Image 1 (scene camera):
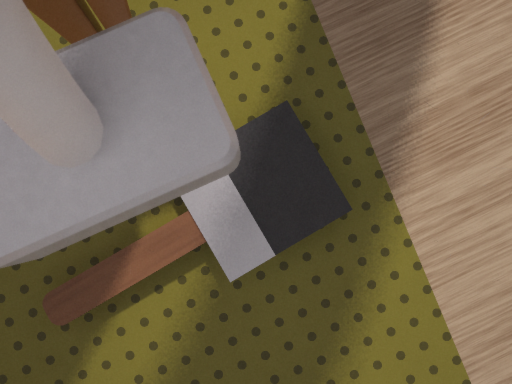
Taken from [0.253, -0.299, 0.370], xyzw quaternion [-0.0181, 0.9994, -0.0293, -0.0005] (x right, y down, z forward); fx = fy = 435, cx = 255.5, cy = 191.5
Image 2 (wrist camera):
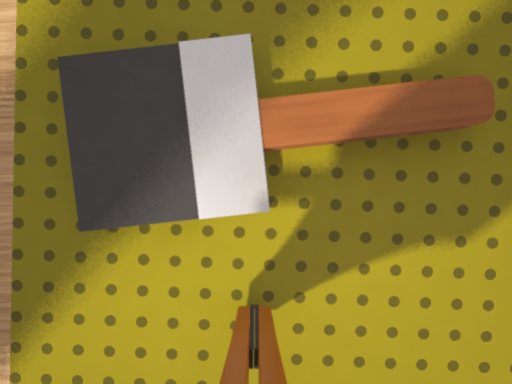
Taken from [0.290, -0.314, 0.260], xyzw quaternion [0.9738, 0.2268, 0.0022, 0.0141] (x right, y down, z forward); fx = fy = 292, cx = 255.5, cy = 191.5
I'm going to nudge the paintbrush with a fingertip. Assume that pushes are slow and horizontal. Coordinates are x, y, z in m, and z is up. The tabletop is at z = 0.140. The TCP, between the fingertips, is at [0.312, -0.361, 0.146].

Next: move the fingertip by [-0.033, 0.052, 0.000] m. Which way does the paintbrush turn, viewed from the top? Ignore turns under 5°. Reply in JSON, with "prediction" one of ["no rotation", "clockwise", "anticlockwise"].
{"prediction": "no rotation"}
